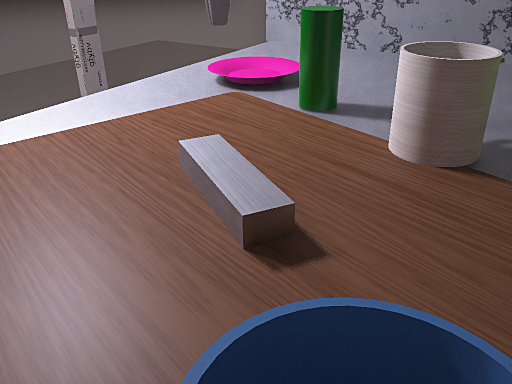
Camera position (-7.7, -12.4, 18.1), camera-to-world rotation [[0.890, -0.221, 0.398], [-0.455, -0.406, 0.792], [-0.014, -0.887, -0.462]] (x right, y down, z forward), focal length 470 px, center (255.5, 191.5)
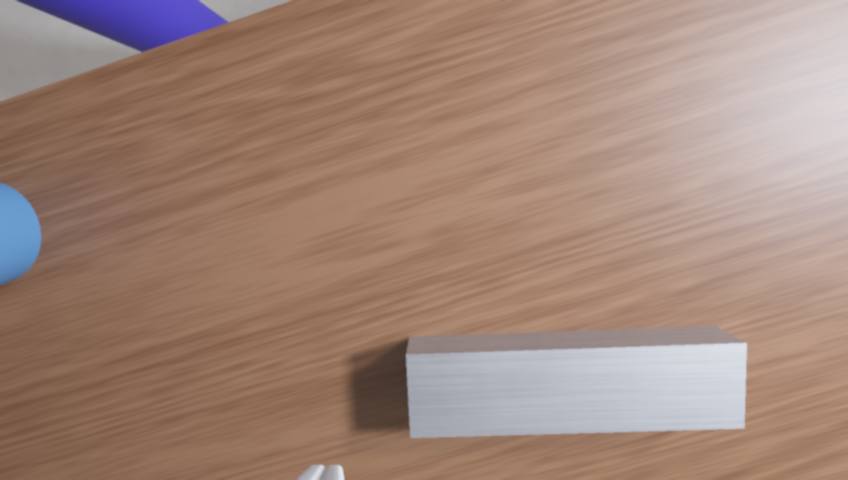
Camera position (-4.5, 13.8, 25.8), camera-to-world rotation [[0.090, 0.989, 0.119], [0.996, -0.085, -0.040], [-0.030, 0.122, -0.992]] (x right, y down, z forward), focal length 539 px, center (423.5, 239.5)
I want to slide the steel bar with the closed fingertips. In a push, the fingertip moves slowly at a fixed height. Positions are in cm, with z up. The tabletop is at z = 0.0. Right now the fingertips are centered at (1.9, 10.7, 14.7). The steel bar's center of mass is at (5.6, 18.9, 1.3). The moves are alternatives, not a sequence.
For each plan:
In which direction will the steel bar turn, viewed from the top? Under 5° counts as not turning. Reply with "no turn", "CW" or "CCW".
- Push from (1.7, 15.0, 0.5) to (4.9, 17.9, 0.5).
CCW
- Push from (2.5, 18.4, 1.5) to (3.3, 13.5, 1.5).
no turn
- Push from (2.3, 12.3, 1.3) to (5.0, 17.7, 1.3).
CCW
